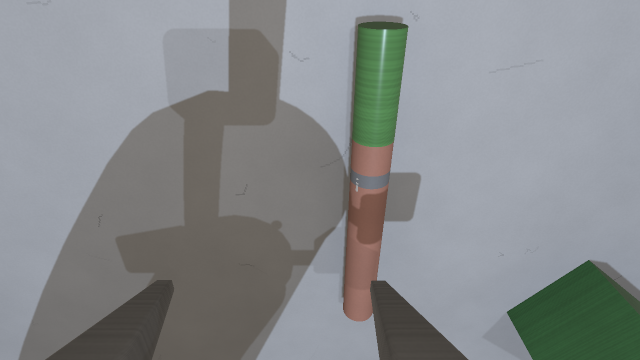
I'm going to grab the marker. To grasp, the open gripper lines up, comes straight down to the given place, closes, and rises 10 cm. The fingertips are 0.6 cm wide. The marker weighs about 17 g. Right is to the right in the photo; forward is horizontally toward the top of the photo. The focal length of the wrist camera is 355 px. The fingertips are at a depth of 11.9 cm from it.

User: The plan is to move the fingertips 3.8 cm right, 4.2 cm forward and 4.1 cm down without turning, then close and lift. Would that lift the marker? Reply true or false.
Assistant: true

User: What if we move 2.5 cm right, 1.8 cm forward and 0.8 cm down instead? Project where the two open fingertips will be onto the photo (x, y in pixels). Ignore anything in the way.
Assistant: [246, 227] and [446, 229]

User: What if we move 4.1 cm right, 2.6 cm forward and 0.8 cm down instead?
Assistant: [296, 204] and [501, 206]

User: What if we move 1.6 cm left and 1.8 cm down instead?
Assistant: [146, 248] and [322, 249]
